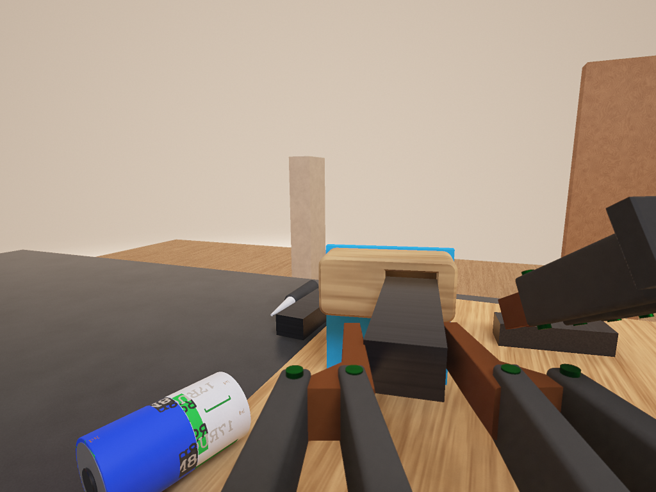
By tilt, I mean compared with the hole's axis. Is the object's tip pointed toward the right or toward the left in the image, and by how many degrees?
Toward the right, 2°

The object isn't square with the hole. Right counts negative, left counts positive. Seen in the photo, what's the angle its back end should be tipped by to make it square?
-2°

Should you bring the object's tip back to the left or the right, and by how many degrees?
The left, 2°
